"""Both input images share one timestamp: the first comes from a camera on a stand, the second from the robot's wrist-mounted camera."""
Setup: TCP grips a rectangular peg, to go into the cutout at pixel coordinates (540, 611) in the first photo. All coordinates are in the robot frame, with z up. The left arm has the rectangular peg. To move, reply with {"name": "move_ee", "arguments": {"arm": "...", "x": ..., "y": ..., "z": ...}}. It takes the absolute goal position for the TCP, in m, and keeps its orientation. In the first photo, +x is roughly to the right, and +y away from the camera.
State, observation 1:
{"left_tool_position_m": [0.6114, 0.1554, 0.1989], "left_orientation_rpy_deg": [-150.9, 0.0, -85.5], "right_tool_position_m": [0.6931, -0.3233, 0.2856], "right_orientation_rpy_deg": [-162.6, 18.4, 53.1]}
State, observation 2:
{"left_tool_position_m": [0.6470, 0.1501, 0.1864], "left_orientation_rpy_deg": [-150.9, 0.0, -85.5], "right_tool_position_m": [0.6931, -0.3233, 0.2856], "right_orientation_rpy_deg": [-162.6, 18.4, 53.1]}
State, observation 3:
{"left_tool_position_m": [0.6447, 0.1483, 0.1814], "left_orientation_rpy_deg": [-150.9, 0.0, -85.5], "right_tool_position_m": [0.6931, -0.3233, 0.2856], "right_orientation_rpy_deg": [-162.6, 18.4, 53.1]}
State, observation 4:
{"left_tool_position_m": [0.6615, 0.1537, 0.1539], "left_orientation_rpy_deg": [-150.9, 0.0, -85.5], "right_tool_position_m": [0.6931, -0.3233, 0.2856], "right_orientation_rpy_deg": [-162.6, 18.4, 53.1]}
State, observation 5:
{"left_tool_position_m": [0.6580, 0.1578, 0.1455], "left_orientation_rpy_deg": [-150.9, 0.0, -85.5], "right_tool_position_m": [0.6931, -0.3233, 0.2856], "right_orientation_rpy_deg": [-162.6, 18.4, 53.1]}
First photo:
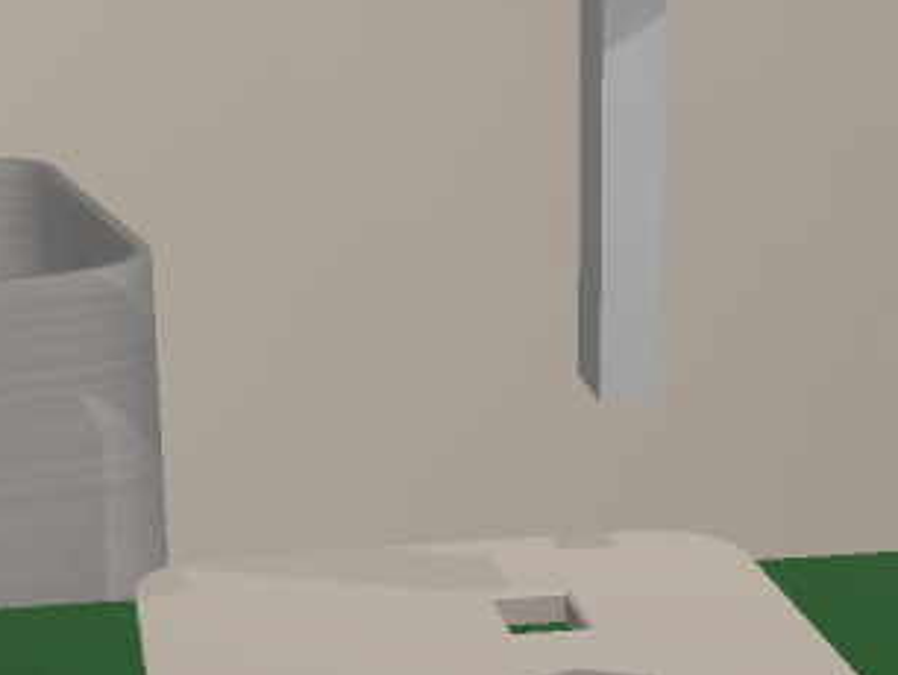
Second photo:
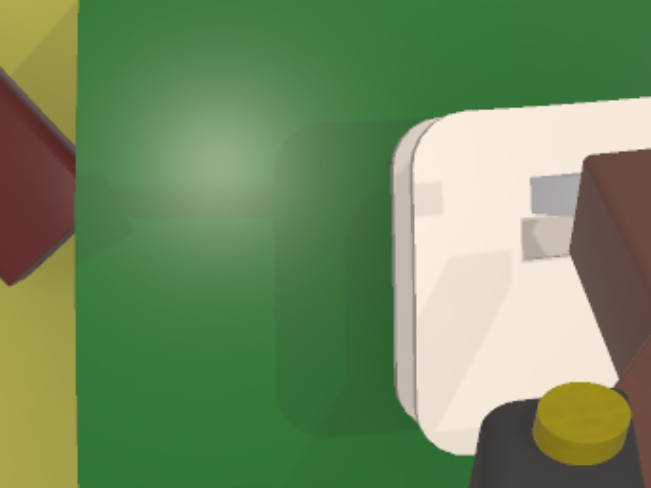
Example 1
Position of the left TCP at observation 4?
[0.6615, 0.1537, 0.1539]

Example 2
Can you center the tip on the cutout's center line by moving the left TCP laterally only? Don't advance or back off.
{"name": "move_ee", "arguments": {"arm": "left", "x": 0.6518, "y": 0.1531, "z": 0.1455}}
